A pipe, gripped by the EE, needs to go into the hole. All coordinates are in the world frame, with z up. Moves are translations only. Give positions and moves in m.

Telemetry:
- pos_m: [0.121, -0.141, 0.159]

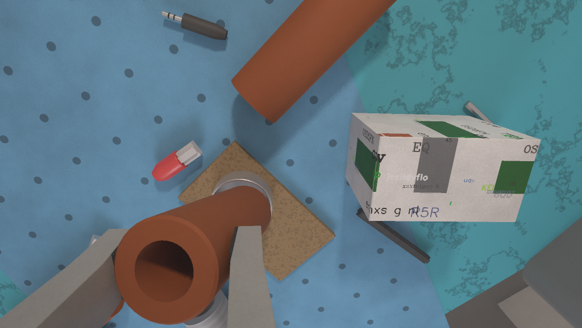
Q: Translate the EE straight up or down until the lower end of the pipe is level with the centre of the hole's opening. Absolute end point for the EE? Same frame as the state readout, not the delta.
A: [0.121, -0.141, 0.152]
